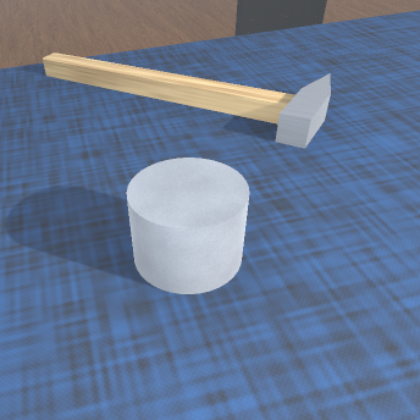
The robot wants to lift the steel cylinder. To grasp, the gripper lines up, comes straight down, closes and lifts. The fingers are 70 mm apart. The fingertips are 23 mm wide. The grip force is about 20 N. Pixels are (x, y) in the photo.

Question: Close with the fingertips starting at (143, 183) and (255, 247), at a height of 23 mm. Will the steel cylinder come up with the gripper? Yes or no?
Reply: Yes
